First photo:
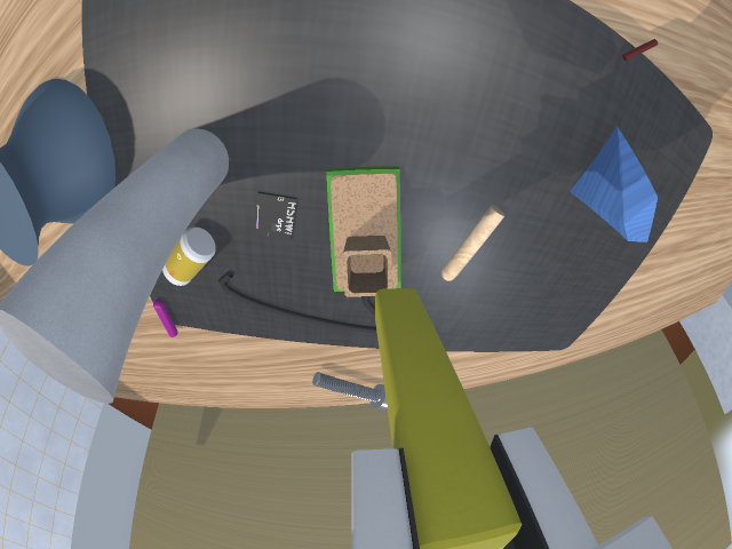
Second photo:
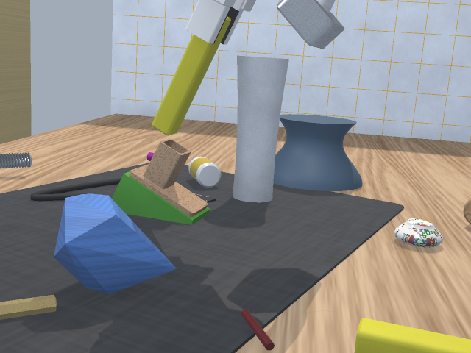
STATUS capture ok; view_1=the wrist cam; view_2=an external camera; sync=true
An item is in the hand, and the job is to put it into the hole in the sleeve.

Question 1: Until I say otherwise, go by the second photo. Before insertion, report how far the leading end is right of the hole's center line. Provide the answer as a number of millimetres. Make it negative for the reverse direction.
-15.1
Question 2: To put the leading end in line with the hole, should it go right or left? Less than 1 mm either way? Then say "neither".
right
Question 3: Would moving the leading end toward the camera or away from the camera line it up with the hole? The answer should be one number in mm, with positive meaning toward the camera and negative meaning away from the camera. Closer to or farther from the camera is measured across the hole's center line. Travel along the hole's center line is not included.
-7.3
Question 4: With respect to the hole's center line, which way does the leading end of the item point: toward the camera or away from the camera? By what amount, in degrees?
away, 1 deg
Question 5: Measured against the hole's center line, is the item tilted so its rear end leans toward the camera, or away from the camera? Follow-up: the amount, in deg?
toward, 1 deg
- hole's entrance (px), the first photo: (367, 273)
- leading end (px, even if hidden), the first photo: (395, 306)
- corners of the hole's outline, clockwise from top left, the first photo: (346, 255), (387, 253), (388, 292), (348, 293)
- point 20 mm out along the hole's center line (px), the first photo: (368, 289)
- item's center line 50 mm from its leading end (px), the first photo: (417, 379)
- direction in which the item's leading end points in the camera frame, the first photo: [-0.03, -0.32, 0.95]
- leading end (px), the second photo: (164, 129)
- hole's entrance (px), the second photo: (176, 146)
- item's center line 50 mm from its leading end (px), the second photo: (189, 75)
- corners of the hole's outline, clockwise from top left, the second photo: (162, 142), (171, 139), (189, 150), (180, 153)
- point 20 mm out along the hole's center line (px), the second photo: (186, 126)
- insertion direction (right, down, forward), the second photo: [-0.47, 0.82, 0.32]
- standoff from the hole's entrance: 10.7 mm
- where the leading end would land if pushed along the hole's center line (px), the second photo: (158, 140)
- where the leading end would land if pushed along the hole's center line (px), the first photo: (393, 297)
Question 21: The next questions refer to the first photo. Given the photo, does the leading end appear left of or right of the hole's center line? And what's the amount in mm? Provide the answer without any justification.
right, 10.2 mm
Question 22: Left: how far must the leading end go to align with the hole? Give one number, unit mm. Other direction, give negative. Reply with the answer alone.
10.2
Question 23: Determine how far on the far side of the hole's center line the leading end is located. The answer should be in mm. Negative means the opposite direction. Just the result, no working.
13.3
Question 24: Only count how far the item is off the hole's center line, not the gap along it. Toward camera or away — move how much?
13.3 mm toward the camera.
